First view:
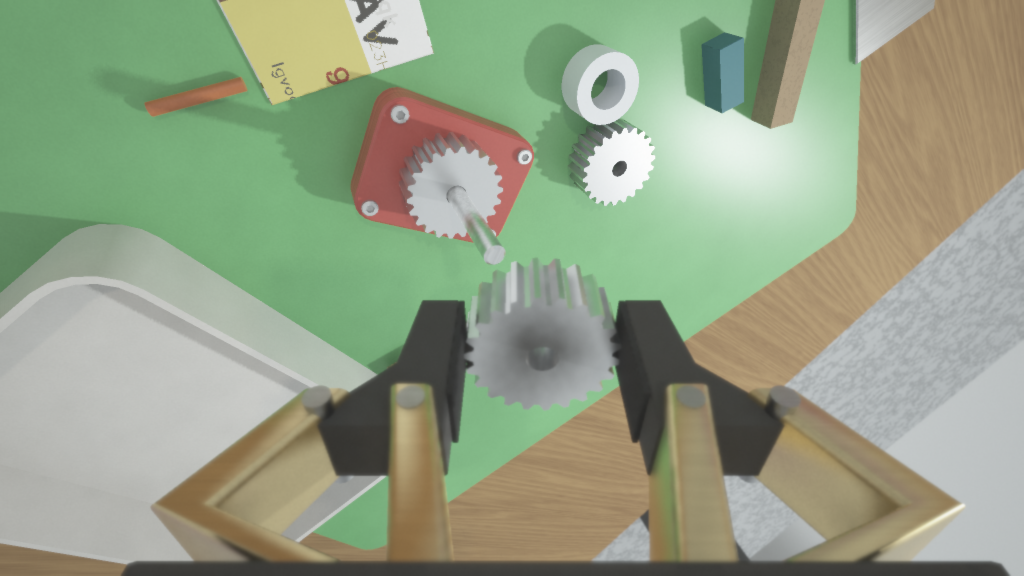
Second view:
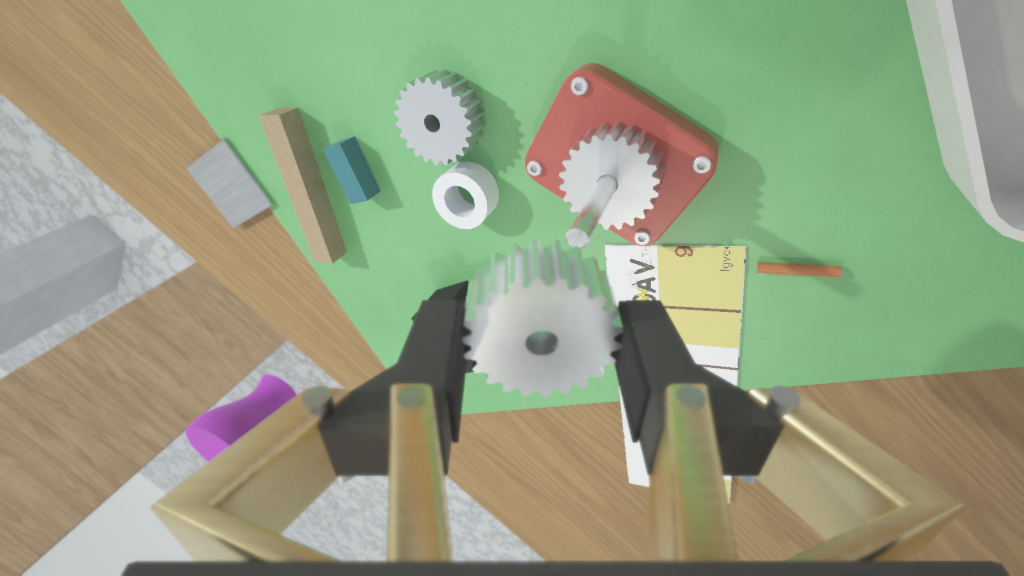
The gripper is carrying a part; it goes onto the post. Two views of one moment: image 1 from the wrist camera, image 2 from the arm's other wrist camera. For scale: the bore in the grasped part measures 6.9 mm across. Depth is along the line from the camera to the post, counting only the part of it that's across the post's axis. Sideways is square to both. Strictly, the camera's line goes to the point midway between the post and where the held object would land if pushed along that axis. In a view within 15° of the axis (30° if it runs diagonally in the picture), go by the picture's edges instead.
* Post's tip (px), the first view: (495, 256)
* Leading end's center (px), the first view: (539, 316)
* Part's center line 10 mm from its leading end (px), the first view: (541, 346)
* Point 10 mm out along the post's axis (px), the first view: (508, 277)
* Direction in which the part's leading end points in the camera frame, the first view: [0.00, -0.60, 0.80]
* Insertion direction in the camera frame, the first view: [-0.36, -0.57, 0.73]
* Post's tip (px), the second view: (575, 240)
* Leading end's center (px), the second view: (539, 301)
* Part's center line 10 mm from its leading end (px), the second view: (541, 331)
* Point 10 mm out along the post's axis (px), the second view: (565, 259)
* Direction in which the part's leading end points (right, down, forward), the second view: [0.00, -0.60, 0.80]
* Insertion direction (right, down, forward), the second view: [0.36, -0.54, 0.76]
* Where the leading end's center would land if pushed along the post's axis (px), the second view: (572, 242)
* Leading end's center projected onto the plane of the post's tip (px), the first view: (498, 253)
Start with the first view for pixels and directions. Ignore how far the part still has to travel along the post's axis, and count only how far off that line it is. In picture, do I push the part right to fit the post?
No
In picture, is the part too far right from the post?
Yes
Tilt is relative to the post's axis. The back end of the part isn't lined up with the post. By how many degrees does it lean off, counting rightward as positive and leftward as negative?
-19°
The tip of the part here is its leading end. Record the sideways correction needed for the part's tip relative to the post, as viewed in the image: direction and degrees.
Left, 19°
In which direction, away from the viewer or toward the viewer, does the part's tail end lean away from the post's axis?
Toward
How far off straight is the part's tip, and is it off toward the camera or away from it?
11°, away from the camera
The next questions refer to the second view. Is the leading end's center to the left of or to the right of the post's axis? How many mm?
Left, 0.5 mm
